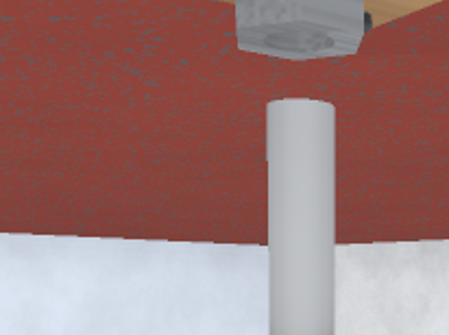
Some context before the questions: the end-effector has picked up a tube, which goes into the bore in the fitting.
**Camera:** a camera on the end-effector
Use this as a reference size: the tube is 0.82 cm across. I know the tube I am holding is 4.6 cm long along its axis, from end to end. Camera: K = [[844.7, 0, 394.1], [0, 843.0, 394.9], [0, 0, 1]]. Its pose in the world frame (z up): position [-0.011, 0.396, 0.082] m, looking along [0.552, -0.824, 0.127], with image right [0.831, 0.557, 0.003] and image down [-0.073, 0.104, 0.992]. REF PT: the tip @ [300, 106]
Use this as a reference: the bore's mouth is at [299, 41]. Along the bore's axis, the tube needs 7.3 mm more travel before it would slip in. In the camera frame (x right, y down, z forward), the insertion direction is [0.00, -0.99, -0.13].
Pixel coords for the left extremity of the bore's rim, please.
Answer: [263, 40]
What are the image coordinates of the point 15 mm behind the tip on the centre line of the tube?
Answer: [301, 230]
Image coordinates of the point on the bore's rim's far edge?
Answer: [299, 51]
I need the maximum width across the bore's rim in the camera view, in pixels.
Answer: 71
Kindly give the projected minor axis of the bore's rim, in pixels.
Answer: 20
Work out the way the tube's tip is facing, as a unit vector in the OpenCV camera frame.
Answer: [0.01, -0.99, -0.13]
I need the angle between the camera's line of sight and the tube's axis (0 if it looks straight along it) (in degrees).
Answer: 79
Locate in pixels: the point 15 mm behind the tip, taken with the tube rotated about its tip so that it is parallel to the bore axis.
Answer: [302, 230]
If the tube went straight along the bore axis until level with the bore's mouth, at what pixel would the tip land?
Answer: [299, 43]
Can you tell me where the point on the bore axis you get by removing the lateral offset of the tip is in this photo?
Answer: [300, 104]
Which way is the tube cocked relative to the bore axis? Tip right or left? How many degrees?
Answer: 1 degree right
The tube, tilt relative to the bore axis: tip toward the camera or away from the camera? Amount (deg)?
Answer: 0 degrees
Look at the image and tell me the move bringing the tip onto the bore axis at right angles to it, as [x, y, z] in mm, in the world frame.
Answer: [-0.4, 0.6, 0.0]
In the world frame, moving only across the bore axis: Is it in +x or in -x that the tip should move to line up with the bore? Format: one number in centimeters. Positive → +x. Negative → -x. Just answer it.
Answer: -0.04
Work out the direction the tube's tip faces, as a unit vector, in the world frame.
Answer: [0.01, 0.01, -1.00]
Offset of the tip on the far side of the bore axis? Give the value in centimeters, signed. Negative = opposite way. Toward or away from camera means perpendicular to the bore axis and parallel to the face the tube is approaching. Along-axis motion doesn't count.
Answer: 0.07
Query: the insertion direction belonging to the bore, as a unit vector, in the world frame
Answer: [0.00, 0.00, -1.00]
